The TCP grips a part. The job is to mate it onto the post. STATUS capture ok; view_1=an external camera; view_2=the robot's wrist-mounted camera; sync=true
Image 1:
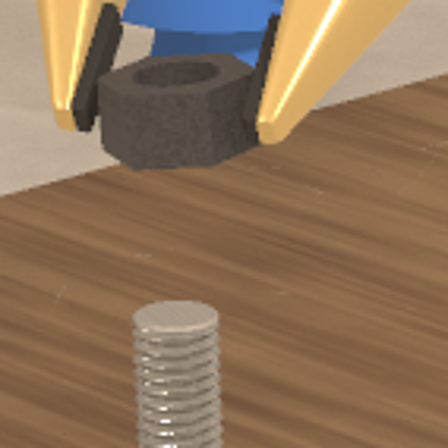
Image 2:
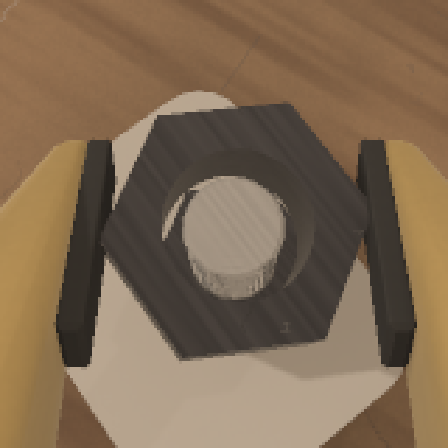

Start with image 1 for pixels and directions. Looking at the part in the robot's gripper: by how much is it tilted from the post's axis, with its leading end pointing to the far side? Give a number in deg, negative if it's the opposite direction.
-1
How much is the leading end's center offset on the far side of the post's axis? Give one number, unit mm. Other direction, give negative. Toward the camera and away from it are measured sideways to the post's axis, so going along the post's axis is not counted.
5
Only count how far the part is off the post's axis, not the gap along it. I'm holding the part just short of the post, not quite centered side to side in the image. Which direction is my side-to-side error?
Rightward.
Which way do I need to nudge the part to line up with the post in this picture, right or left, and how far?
Left, 2 mm
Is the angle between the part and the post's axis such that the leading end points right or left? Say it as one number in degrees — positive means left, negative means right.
-4
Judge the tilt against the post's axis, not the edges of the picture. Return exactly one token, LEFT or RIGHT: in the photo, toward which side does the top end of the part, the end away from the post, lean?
LEFT
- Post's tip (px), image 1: (175, 313)
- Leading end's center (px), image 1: (184, 148)
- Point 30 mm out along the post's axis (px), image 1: (169, 99)
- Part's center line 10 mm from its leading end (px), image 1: (176, 75)
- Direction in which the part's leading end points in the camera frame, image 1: [0.08, 0.90, 0.43]
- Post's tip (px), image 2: (233, 226)
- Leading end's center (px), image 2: (229, 243)
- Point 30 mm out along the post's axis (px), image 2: (232, 164)
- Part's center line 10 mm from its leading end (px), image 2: (238, 224)
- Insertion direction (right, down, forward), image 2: [0.00, 0.33, 0.94]
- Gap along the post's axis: 22 mm
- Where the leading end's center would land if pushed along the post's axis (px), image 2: (231, 272)
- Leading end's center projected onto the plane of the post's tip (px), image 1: (188, 301)
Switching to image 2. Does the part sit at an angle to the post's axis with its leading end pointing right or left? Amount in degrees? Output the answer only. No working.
Left, 4°
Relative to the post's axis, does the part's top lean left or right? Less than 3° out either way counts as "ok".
Right
